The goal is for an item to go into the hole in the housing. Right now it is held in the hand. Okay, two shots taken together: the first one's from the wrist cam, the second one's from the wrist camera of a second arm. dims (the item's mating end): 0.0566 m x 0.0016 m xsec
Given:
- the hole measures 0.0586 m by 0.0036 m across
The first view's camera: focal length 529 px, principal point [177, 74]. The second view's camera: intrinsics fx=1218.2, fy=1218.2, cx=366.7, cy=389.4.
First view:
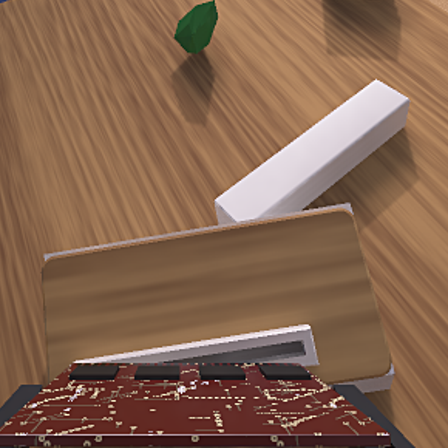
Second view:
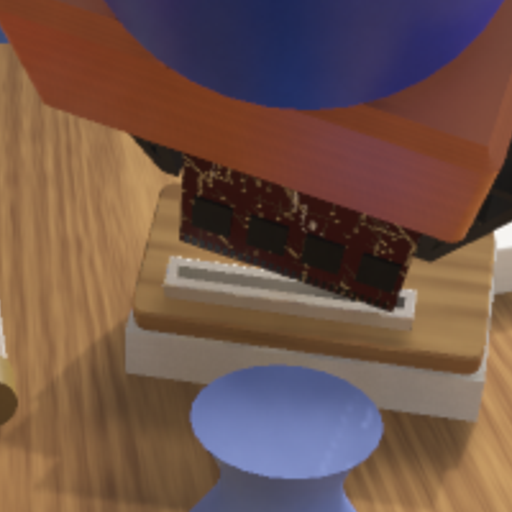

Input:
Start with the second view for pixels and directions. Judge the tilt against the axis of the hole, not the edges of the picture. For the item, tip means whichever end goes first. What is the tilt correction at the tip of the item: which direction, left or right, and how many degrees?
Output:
Right, 6°
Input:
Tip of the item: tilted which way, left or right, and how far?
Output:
6° to the left
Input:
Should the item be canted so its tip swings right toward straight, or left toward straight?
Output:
Right
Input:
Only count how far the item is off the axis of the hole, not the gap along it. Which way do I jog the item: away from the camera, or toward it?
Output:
toward
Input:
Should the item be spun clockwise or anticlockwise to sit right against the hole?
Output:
anticlockwise
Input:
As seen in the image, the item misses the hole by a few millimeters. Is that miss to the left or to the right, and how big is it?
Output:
To the left, 1 mm
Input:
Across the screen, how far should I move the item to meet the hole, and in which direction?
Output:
1 mm to the right
